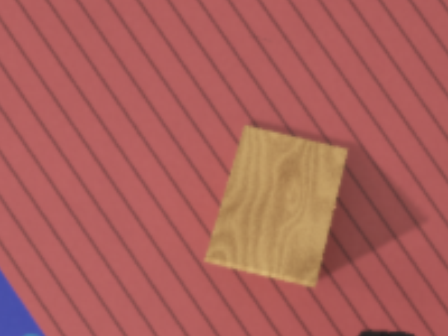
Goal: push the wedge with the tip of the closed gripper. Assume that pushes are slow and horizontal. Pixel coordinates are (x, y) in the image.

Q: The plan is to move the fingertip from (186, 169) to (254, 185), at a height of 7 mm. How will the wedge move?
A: It slides, and turns clockwise by about 20° (seen from above).
